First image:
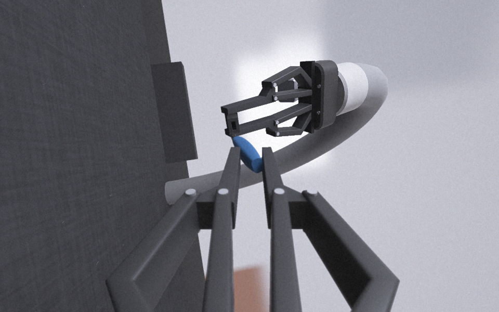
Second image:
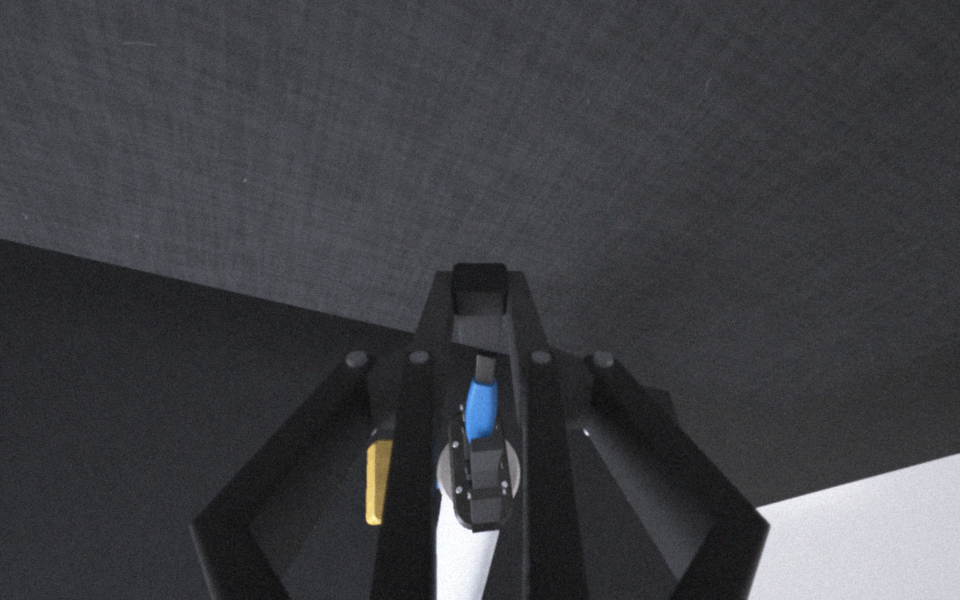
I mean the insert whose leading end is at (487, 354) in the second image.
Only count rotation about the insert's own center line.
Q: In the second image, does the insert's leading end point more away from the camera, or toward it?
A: toward
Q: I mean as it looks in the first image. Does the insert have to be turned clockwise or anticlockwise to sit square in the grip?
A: clockwise
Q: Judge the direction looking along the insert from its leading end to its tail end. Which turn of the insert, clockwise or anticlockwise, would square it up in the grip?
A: anticlockwise
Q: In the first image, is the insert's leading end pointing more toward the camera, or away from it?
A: away
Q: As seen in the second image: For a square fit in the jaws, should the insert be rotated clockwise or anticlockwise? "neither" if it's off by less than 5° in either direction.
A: anticlockwise
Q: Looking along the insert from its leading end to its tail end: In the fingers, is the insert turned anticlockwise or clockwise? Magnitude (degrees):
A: clockwise, 19.2°
